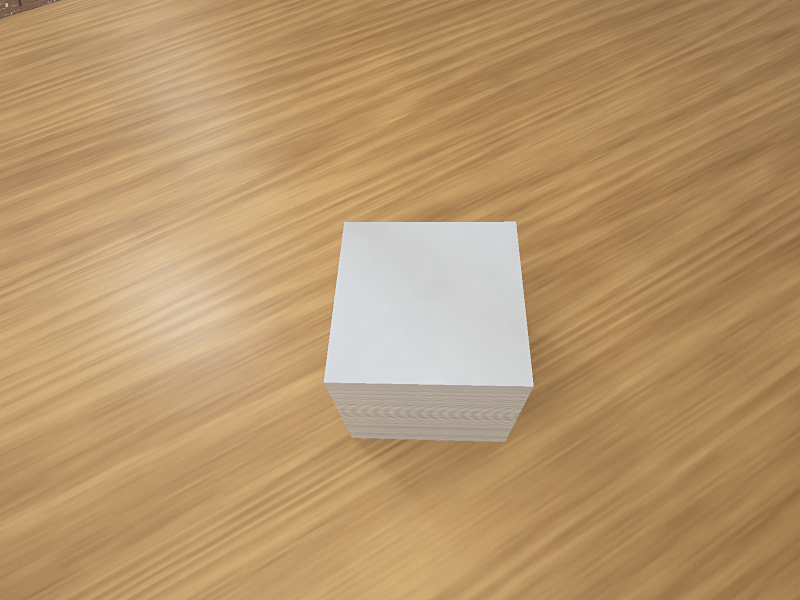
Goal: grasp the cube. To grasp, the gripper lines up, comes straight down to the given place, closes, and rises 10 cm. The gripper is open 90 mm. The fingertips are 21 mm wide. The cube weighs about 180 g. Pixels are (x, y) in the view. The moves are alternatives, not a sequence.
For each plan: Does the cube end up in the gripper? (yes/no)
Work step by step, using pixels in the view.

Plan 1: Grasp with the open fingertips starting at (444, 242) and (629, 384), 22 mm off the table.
Way in: clear.
The fingers overlap it by 36 mm from their tips.
They only catch its edge, so the first finger pushes it aside.
Answer: no

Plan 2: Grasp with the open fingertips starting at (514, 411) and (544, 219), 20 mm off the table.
Way in: a finger hits the cube at (499, 360).
Answer: no

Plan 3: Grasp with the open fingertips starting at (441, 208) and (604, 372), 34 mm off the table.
Way in: clear.
The fingers overlap it by 25 mm from their tips.
They meet a corner or a slope.
That's too steep for friction to hold.
Answer: no
